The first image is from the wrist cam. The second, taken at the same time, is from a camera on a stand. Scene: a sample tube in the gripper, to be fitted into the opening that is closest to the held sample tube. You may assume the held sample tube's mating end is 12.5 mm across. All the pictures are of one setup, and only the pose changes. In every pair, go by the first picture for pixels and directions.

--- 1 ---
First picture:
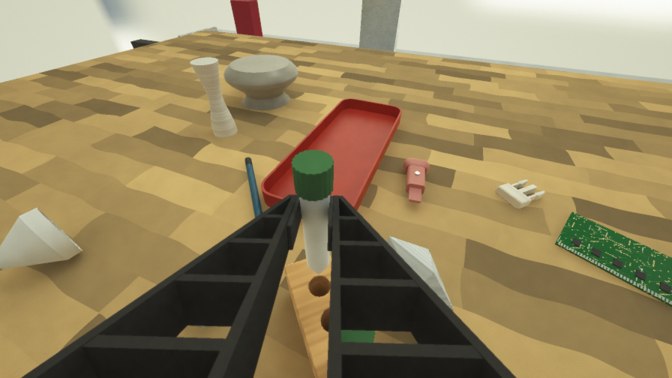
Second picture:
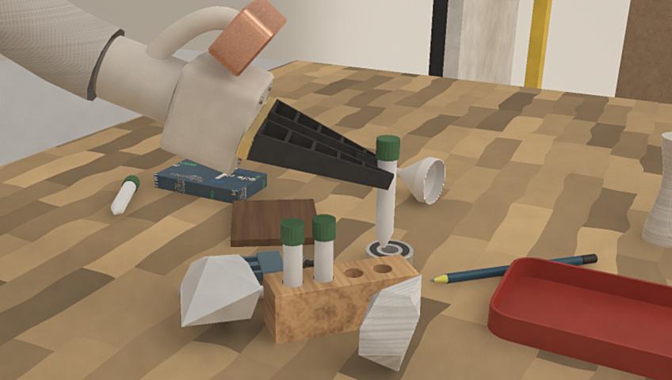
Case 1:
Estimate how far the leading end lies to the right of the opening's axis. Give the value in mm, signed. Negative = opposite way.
0.0
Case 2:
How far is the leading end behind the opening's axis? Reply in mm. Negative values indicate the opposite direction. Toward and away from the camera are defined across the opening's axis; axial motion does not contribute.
0.0
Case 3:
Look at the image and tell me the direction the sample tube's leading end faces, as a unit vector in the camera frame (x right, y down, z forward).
[-0.01, 0.74, 0.67]

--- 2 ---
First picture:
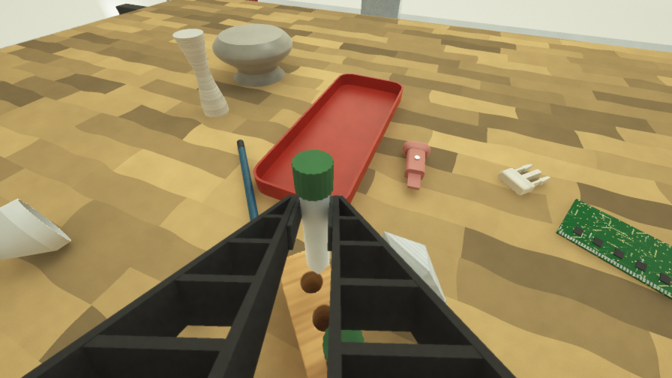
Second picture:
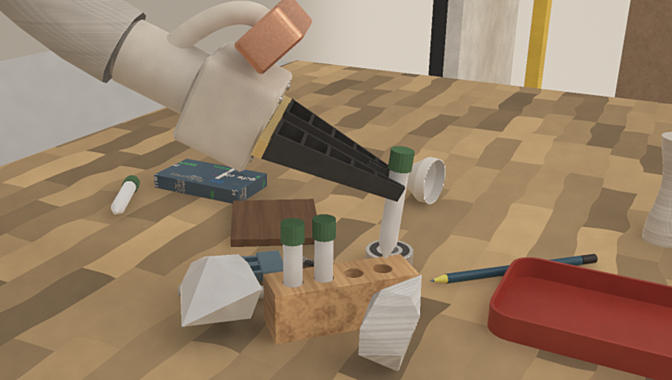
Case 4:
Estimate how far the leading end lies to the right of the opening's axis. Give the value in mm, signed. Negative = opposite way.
4.8
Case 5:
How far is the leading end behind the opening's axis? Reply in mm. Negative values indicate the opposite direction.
0.9
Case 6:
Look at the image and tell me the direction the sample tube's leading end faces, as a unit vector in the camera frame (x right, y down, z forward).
[-0.01, 0.74, 0.67]

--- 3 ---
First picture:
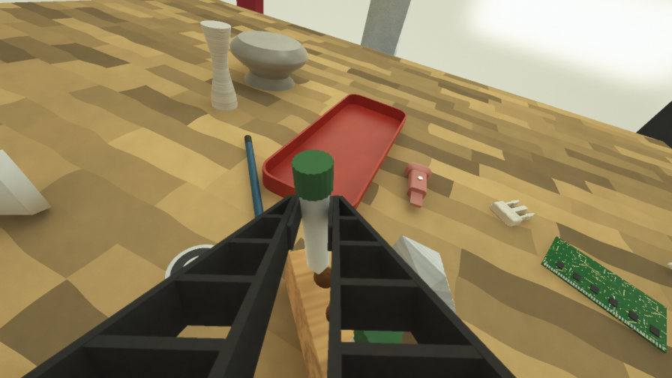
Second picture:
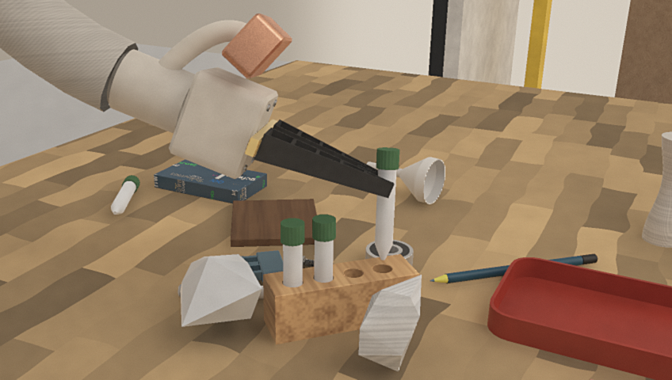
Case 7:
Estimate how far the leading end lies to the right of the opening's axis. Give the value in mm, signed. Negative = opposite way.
-4.4
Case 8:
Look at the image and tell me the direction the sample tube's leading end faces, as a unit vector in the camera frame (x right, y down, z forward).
[-0.01, 0.74, 0.67]
